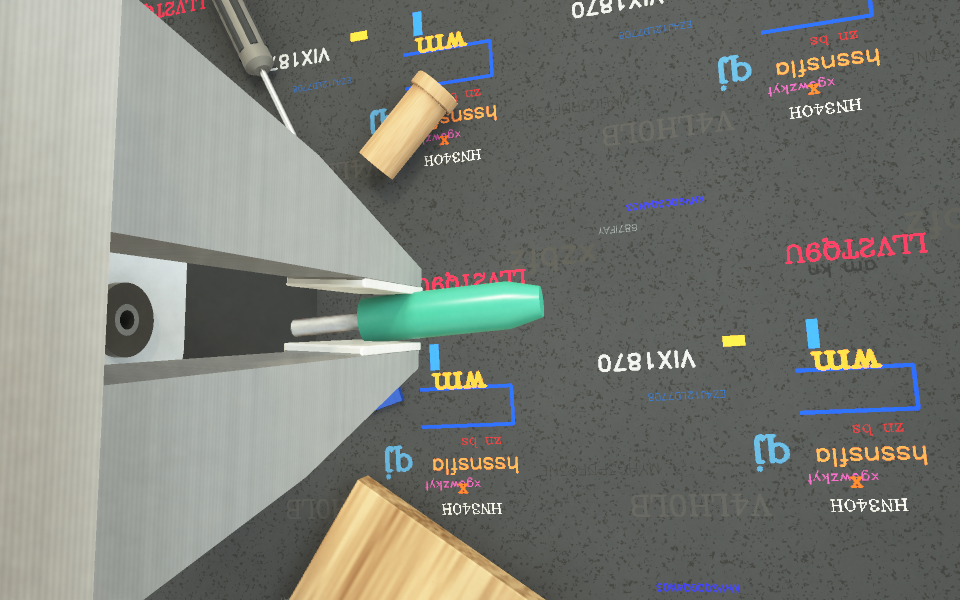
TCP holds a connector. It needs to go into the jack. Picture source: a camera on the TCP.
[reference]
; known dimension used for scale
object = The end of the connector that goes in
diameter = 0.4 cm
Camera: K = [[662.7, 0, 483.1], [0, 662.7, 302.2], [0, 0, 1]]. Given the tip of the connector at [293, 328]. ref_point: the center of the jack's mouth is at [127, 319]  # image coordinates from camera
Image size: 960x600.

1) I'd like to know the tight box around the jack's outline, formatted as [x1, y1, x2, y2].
[119, 310, 134, 329]
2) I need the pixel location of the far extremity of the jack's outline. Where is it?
[134, 319]
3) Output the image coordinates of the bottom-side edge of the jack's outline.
[127, 329]
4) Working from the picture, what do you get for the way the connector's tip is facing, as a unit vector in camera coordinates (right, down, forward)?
[-0.97, 0.11, 0.21]
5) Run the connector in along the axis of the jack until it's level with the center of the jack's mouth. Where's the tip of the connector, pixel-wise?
[130, 330]
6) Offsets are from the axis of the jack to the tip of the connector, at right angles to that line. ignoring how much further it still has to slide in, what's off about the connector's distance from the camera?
it's too far
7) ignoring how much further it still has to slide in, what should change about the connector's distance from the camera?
make it closer
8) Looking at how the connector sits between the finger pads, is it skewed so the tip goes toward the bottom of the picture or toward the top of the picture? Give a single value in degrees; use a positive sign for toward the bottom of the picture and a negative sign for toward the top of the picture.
8
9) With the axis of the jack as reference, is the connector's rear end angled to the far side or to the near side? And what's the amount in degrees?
1 degree to the far side
